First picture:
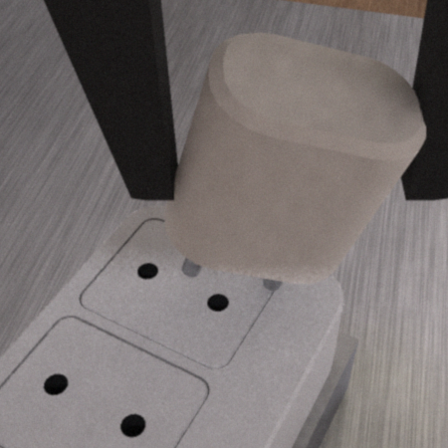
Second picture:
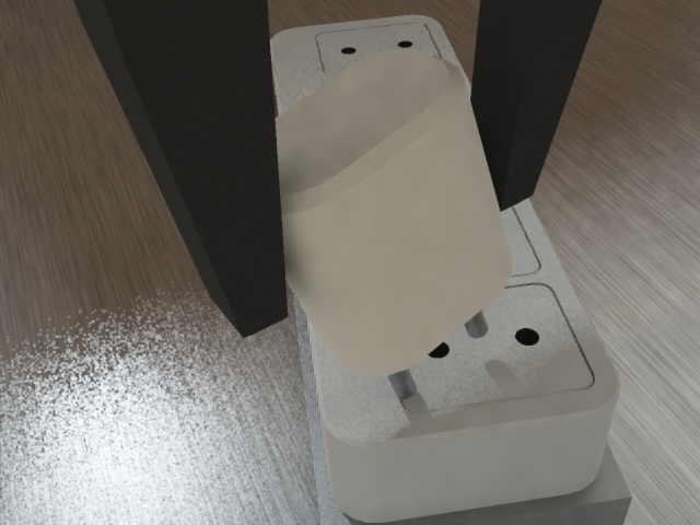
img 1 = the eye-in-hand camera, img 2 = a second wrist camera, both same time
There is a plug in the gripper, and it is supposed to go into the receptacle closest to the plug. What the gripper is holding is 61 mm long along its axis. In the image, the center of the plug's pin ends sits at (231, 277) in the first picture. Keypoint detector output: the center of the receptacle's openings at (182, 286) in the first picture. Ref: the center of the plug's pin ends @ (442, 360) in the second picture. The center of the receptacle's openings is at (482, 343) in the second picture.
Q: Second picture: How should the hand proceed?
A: Tilt the plug's top 14.8° right and 5.9° away from the camera, pivoting on its tip. Roll it 27.2° clockwise, as seen from its top. Move the plug 8 mm right and 8 mm away from the camera. Then push it straight in.
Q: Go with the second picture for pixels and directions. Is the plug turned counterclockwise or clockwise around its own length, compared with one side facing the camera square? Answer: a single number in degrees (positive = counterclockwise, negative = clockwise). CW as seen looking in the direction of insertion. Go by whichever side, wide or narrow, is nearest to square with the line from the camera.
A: 22.6
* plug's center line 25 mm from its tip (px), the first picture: (262, 214)
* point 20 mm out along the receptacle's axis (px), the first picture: (177, 228)
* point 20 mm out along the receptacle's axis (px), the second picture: (488, 271)
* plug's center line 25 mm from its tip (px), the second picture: (408, 278)
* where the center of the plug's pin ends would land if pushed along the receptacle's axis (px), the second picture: (442, 370)
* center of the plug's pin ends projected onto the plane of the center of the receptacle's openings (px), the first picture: (231, 285)
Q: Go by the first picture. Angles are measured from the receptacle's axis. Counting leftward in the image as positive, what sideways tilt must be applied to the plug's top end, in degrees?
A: 14.1°
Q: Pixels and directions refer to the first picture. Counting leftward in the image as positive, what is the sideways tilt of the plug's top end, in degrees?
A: -14.1°
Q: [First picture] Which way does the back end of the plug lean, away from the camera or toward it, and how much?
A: Toward the camera, 7.5 degrees.
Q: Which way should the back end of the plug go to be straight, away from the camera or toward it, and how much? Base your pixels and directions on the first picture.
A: Away from the camera, 7.5 degrees.
